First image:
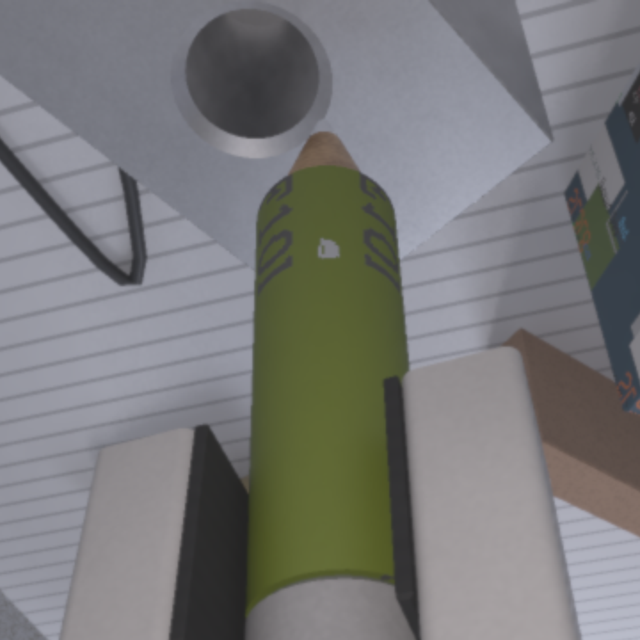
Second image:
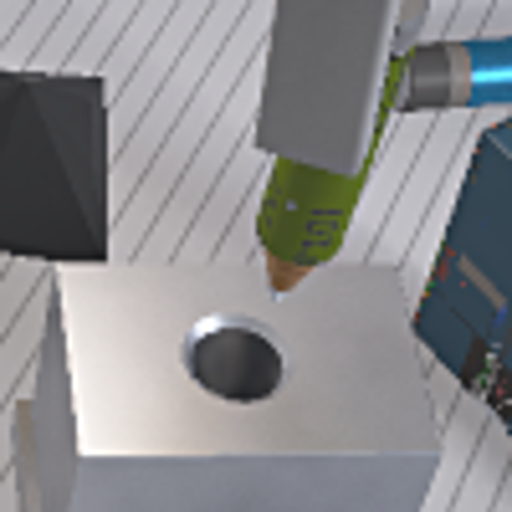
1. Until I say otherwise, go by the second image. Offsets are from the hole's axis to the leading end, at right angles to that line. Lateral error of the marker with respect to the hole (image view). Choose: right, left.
Right

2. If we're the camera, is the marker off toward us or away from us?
away from us

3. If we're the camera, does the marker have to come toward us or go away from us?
toward us

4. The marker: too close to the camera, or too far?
Too far

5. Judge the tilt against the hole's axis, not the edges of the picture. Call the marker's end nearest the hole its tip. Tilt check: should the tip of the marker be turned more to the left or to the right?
right

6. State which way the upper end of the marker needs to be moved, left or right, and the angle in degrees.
Left, 2 degrees

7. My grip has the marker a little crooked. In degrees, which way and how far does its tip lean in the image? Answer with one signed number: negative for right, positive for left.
2°
